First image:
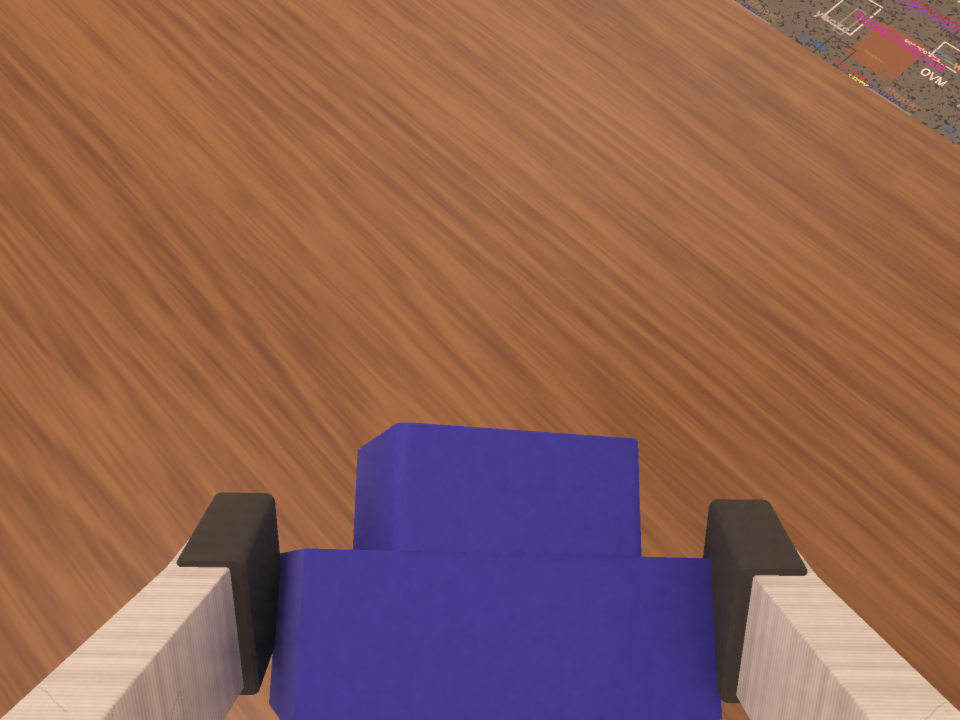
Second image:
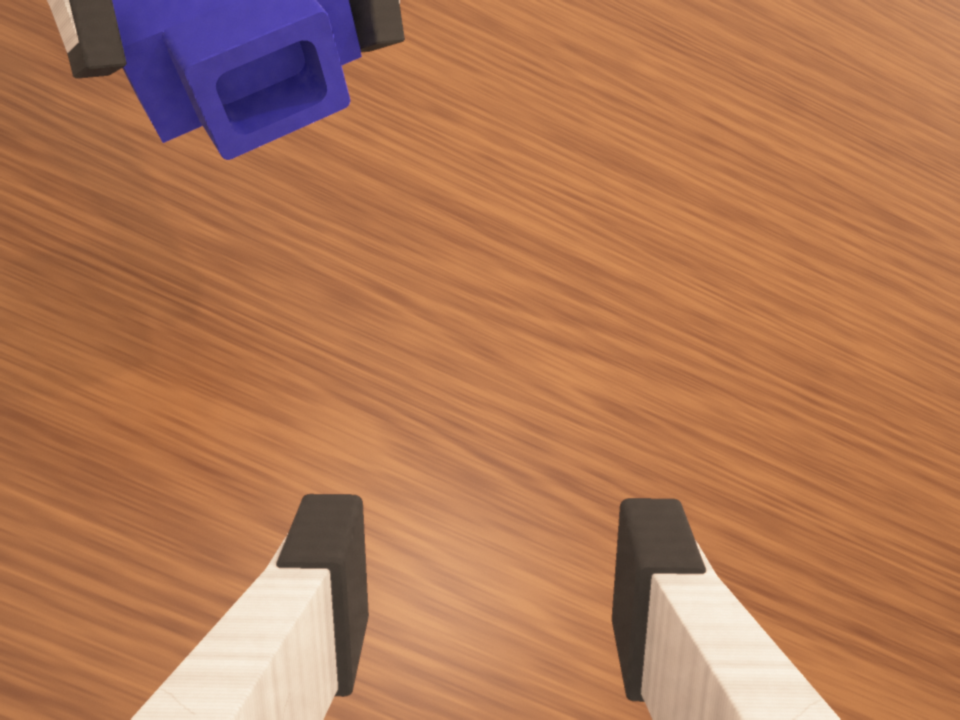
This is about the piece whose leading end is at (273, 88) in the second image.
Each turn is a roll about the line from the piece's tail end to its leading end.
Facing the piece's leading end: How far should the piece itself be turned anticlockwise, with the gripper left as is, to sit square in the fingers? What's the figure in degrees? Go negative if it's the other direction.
-19.3
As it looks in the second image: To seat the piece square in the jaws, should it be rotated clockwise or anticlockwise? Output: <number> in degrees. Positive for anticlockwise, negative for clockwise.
-19.3
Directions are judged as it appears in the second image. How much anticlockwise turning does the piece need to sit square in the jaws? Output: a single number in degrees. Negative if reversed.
-19.3
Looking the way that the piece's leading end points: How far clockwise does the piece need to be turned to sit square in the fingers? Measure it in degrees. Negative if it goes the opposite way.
-19.3
